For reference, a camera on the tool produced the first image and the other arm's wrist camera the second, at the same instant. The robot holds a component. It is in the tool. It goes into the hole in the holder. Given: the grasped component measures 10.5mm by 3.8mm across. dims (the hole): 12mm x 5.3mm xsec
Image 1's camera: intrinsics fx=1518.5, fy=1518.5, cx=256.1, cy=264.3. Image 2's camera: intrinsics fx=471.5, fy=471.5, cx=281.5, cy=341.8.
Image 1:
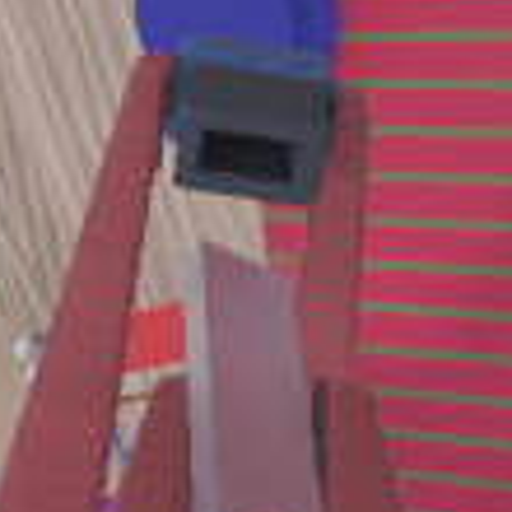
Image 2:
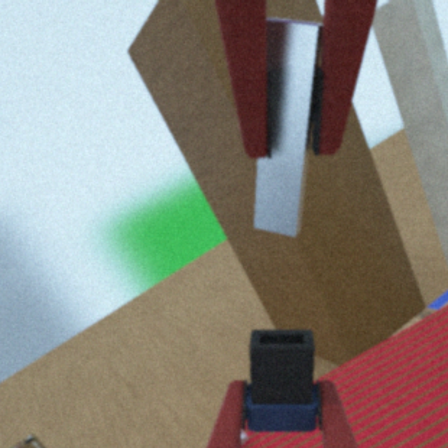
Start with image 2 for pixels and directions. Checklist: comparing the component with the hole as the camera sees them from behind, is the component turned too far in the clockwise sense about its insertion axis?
Yes
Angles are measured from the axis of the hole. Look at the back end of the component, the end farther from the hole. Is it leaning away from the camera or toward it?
Toward it
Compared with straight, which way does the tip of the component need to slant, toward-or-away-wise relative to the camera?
Toward the camera
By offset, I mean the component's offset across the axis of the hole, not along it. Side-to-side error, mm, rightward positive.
-1.2 mm
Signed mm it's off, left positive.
1.2 mm
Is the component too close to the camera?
Yes.
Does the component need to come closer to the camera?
No.
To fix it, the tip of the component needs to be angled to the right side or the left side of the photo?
It needs to be angled to the right side.
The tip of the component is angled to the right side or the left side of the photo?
It is angled to the left side.
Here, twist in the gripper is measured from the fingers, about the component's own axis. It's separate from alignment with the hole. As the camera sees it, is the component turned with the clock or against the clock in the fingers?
with
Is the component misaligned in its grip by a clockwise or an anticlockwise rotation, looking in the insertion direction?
Clockwise
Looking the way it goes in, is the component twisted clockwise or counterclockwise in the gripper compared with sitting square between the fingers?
It's twisted clockwise in the gripper.
